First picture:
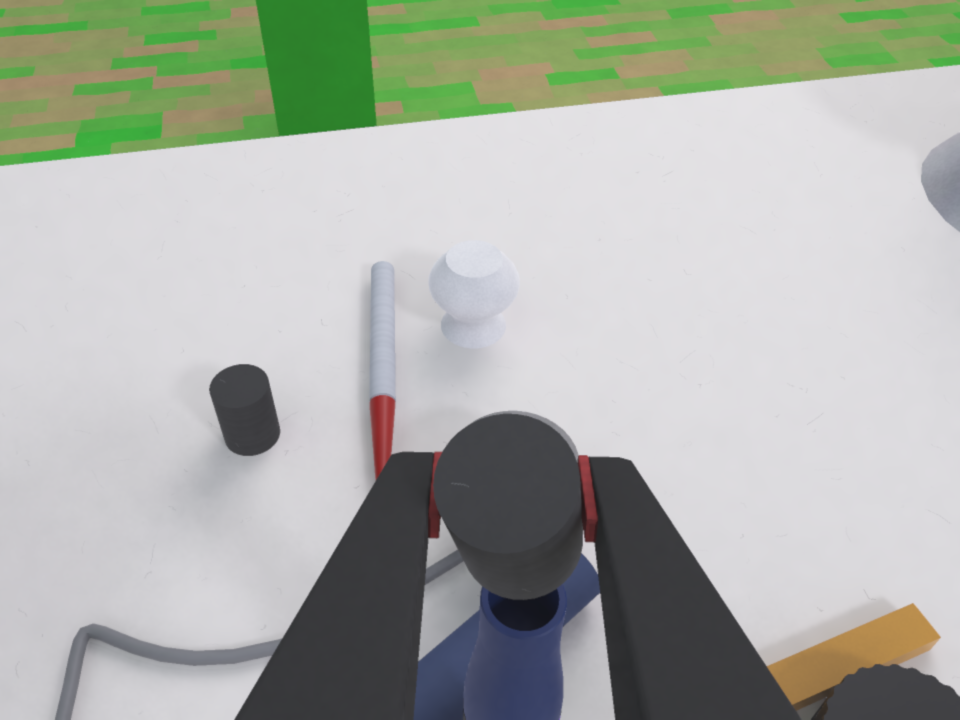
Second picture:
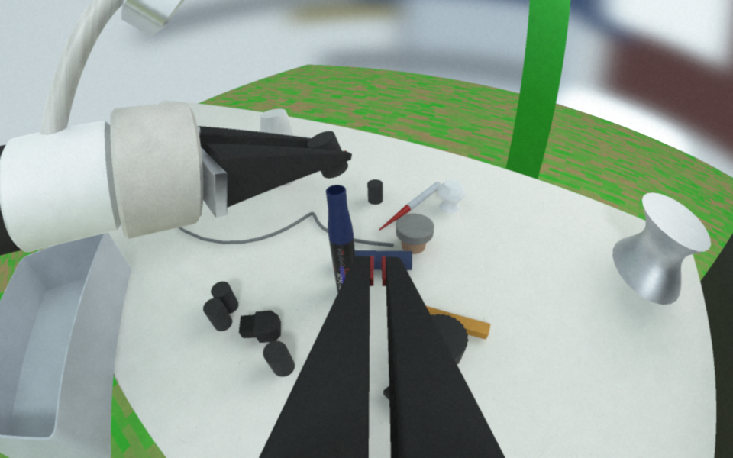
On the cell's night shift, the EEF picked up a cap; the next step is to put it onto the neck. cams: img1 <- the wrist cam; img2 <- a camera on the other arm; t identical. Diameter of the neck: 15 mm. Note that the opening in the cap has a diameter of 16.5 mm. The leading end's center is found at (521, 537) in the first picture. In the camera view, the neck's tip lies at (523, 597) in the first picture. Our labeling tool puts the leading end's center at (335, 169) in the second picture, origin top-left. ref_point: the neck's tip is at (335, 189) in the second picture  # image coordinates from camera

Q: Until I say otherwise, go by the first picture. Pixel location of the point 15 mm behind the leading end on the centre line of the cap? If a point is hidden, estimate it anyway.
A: (513, 508)
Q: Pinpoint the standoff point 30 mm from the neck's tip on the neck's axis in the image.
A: (534, 498)
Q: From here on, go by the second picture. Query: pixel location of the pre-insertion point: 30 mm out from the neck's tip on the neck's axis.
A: (331, 153)
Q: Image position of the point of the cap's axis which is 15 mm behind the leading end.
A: (327, 152)
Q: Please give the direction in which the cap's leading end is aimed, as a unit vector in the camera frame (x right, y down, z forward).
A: [0.31, 0.68, 0.66]
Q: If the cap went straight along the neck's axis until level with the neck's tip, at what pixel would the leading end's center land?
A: (337, 188)
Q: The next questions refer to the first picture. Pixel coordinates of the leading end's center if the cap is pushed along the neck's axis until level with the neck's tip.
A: (516, 585)
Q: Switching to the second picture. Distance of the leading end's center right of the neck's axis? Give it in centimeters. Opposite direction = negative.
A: 0.1
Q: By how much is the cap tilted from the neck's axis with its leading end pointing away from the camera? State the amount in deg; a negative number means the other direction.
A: 3
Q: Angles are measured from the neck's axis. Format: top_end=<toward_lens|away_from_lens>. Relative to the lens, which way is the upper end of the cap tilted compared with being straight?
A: top_end=toward_lens
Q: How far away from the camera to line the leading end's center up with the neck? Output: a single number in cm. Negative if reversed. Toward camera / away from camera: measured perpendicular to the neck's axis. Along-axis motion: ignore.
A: -0.2
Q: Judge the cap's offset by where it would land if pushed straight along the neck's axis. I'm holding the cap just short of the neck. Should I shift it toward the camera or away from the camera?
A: I should shift it toward the camera.
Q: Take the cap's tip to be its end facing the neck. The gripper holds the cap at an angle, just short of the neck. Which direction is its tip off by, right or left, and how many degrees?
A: Right, 17 degrees
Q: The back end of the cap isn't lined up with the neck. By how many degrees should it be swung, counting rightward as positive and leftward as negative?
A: +17°
